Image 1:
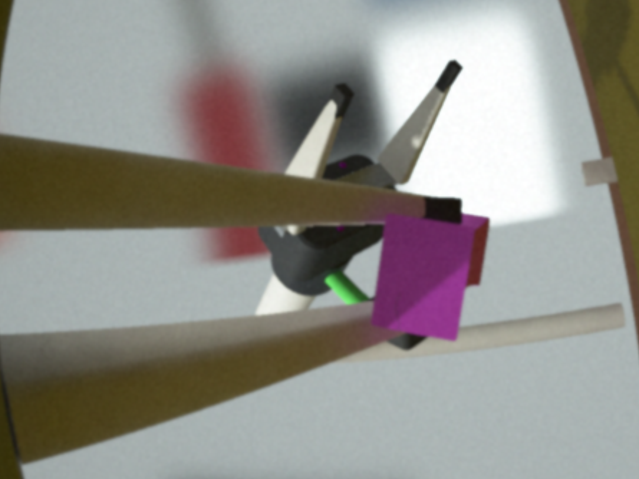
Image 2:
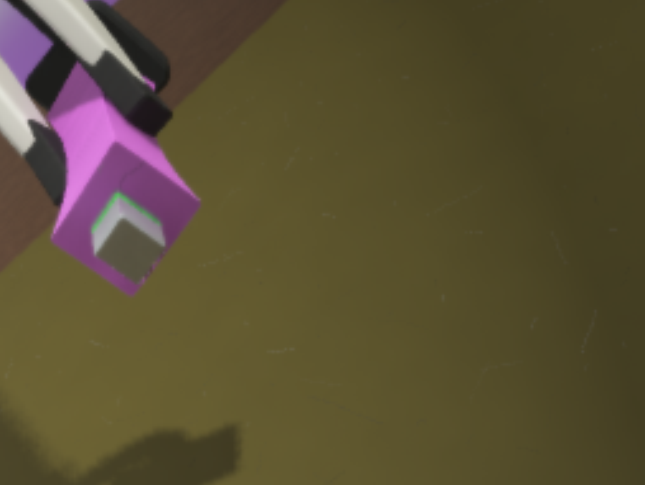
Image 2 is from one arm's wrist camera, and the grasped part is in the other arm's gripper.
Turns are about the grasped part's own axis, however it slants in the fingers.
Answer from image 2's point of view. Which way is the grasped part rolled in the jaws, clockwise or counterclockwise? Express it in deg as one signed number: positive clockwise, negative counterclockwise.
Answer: -7

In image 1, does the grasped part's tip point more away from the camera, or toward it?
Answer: away
